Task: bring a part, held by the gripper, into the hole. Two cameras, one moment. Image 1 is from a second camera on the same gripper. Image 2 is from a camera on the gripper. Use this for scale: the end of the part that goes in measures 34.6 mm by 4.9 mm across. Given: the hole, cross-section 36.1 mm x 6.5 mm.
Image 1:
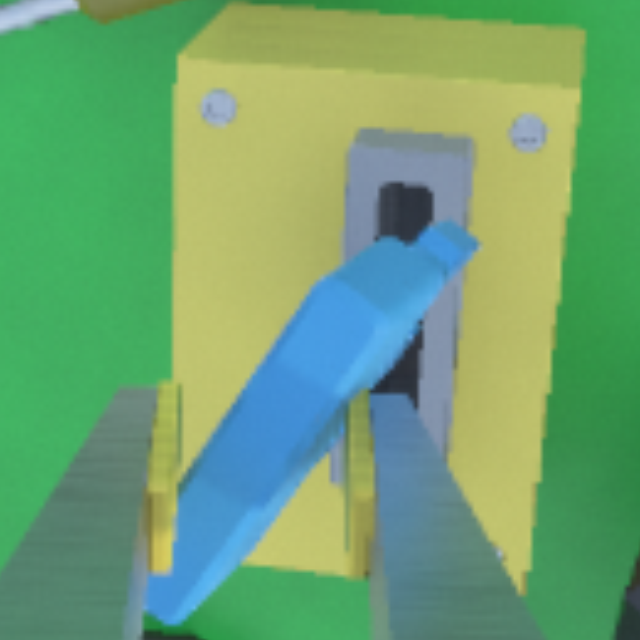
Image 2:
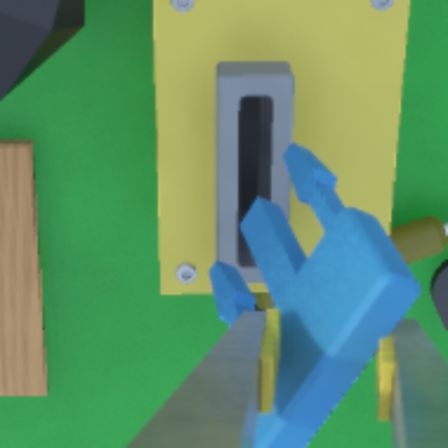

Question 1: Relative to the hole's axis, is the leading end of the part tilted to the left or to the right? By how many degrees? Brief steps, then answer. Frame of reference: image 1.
Leading end at [388, 336]
30 mm back along its center line: [308, 405]
If it were straight, that would be at [354, 443]
The difference has a component of 55.4 px to the left
At about 9.96 px/mm, that's 55.4 / 9.96 = 5.6 mm
Its back end leans asin(5.6 / 30) = 11° that way, so its leading end points to the right
=> Right, 11 degrees
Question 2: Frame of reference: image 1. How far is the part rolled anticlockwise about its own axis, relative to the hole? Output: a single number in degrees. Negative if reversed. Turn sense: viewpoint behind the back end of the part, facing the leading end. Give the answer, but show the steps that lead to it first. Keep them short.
Across its leading end, its midline runs from [371, 323] to [405, 348]
Matched to the hole, that would run from [367, 332] to [409, 339]
So it's rolled about 30° clockwise
=> -30
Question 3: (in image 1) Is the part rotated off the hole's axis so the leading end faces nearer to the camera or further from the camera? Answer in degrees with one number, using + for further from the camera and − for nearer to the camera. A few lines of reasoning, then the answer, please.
Leading end at [388, 336]
30 mm back along its center line: [308, 405]
If it were straight, that would be at [354, 443]
The difference has a component of 20.0 px nearer to the camera
At about 8.99 px/mm, that's 20.0 / 8.99 = 2.2 mm
Its back end leans asin(2.2 / 30) = 4° that way, so its leading end points further from the camera
=> 4
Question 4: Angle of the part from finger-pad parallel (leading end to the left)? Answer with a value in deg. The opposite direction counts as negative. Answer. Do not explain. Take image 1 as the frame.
-19
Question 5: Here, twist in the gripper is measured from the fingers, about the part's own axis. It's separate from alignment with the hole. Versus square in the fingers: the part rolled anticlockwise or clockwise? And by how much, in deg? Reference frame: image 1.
Clockwise, 32 degrees
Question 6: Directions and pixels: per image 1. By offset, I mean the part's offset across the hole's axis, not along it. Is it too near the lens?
Yes
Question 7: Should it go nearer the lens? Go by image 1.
No
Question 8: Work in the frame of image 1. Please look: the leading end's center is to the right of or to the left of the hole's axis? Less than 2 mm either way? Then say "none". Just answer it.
none
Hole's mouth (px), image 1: [396, 328]
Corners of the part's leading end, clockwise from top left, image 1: [447, 216], [482, 242], [333, 448], [300, 423]
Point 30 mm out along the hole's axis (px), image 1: [365, 430]
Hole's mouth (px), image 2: [254, 185]
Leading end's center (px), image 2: [258, 214]
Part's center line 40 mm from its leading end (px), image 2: [320, 342]
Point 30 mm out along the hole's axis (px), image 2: [269, 255]
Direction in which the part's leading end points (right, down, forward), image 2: [-0.23, -0.58, 0.78]
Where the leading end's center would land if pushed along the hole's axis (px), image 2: [255, 195]
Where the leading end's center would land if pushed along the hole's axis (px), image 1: [396, 310]
